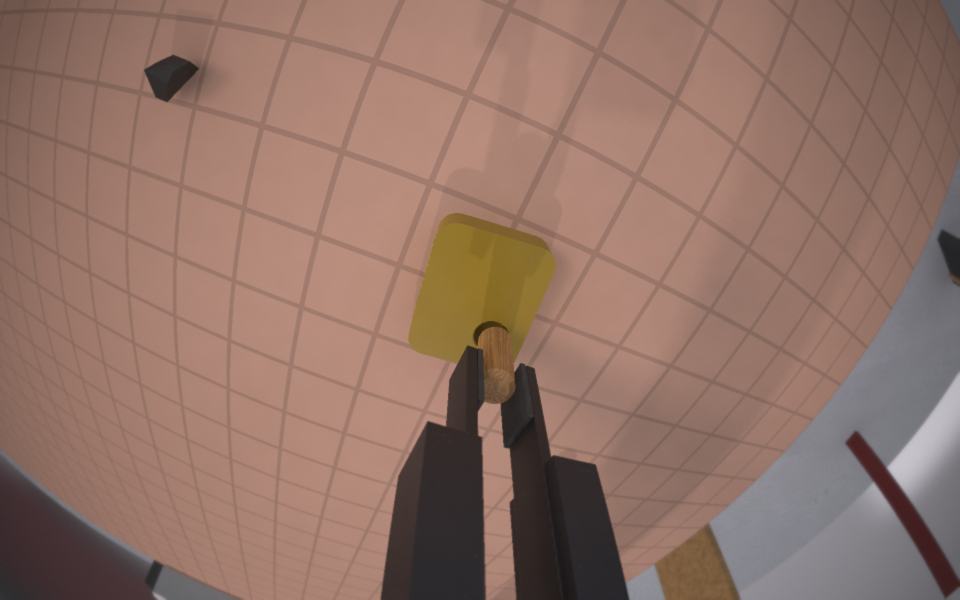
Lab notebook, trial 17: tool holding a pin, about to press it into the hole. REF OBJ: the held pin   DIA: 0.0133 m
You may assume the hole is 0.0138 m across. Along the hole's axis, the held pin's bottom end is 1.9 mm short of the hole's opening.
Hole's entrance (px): [490, 336]
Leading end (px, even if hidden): [495, 340]
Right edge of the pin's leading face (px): [506, 339]
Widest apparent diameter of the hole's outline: 34 px
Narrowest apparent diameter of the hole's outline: 28 px
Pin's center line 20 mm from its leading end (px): [494, 363]
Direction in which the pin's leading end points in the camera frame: [0.04, -0.32, 0.95]
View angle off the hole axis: 33 degrees
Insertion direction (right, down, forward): [-0.03, -0.47, 0.88]
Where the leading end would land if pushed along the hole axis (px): [494, 337]
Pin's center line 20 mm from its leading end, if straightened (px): [498, 371]
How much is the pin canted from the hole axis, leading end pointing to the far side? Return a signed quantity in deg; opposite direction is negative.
+10
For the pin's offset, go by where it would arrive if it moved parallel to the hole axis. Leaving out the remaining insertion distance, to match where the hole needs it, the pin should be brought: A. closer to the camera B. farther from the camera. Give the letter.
A
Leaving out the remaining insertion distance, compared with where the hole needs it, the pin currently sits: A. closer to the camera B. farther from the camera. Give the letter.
B
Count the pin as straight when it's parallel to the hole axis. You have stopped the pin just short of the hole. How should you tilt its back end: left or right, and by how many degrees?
Right, 3°
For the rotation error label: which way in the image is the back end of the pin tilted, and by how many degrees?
Left, 3°
